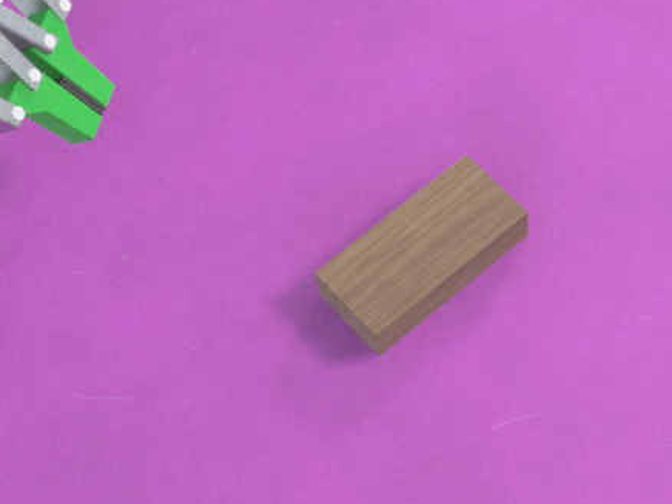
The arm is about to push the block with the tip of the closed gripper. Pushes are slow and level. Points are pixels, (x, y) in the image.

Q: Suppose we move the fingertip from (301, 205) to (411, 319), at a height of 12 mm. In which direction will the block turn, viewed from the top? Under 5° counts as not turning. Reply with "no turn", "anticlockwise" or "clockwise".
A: anticlockwise
